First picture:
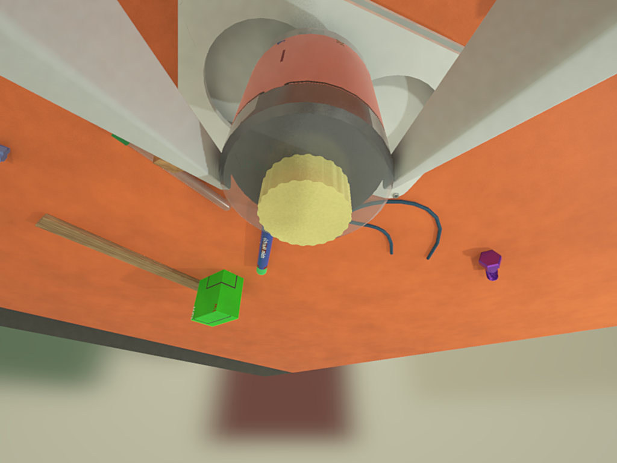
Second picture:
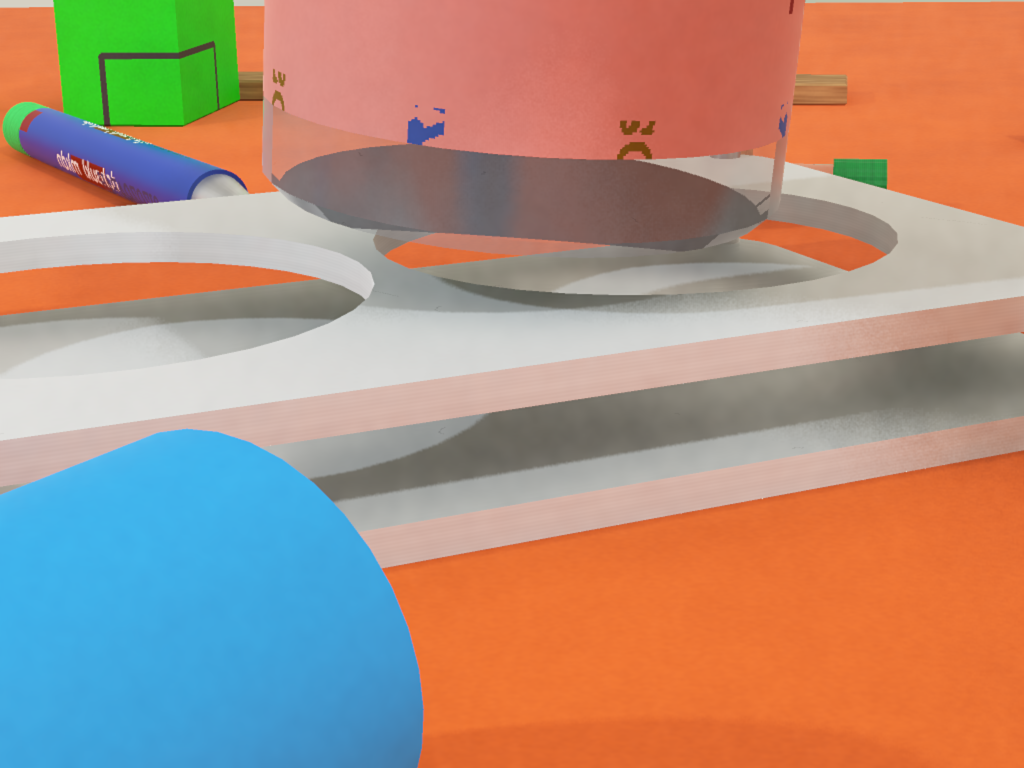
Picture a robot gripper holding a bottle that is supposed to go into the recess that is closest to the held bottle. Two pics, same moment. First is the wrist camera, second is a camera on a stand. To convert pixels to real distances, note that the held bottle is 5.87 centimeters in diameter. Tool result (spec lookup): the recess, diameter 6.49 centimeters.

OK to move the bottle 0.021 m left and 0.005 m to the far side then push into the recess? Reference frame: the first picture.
No. Tilt the bottle's back end 2° right and 5° to the far side, pivoting on its leading end. Then make that move, and push it straight in.
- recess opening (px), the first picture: [268, 92]
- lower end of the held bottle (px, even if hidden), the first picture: [310, 97]
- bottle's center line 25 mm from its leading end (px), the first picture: [309, 123]
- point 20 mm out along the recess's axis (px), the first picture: [265, 115]
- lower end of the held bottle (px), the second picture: [520, 193]
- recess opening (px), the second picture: [632, 231]
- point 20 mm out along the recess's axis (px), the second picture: [633, 70]
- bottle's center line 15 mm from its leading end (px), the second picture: [529, 61]
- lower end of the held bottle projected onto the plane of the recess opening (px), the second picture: [521, 263]
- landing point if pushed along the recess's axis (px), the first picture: [310, 88]
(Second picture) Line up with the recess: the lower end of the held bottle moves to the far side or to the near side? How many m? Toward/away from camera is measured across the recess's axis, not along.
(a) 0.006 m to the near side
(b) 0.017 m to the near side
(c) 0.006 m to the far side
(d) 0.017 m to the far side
d
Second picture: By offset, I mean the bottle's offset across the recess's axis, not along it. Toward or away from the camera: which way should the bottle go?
Away from the camera
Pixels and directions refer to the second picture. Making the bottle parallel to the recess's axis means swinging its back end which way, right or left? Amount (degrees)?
left, 5°
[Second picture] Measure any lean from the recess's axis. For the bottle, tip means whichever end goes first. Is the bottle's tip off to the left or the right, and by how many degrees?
The left, 5°
